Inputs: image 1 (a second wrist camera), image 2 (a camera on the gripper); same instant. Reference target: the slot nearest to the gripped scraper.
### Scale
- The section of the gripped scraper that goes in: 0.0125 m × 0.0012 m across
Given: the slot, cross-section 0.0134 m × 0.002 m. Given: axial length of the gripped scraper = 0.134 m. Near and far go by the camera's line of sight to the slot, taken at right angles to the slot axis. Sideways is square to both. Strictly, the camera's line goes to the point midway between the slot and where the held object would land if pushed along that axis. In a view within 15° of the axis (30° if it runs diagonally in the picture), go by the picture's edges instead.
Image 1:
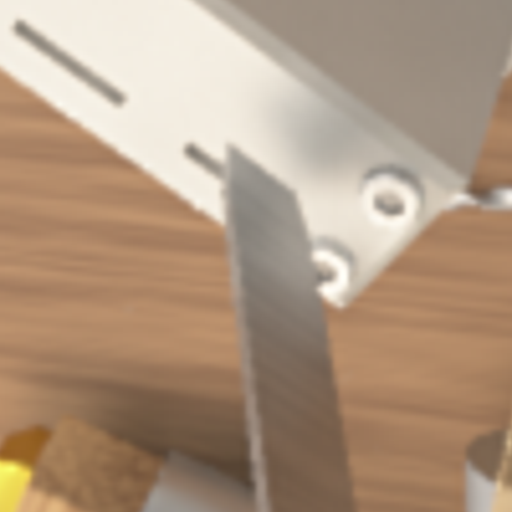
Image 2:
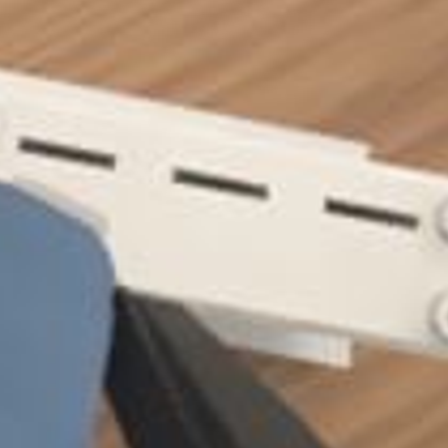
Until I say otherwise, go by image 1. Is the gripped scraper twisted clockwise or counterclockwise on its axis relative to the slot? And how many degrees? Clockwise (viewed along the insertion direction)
clockwise, 15 degrees
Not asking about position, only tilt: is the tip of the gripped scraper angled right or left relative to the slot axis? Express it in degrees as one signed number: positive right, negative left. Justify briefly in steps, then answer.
Tip at (261, 169)
30 mm back along its center line: (292, 387)
If it were straight, that would be at (172, 358)
The difference has a component of 120.6 px right
At about 10.99 px/mm, that's 120.6 / 10.99 = 11.0 mm
Its back end leans asin(11.0 / 30) = 22° that way, so its tip points left
Final answer: -22
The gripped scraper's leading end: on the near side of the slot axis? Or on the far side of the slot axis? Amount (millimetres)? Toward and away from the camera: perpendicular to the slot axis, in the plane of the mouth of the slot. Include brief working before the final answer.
Image 1: tip at (261, 169), slot at (237, 184)
Image 2: tip at (64, 196), slot at (67, 153)
Let g be the gap along the axis, d the offset away from image 1's camera, and s the offset to the right in image 1
s ≈ 1.6 mm
In image 1 it looks -2.5 mm out along the axis: 0.63 g + 0.77 d - 0.01 s = -2.5
In image 2 it looks 5.5 mm across the axis (down is positive): -1.0 d + 0.06 s = 5.5
Solving: g = 2.7 mm, d = -5.4 mm
Final answer: near side, 5.4 mm
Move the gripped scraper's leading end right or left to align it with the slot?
left
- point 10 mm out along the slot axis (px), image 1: (210, 240)
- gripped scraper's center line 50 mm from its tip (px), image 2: (30, 247)
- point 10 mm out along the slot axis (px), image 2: (92, 154)
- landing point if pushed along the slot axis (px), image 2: (58, 195)
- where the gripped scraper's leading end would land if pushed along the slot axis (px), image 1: (268, 154)
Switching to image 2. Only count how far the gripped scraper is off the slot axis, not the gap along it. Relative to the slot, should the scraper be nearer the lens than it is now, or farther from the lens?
Farther
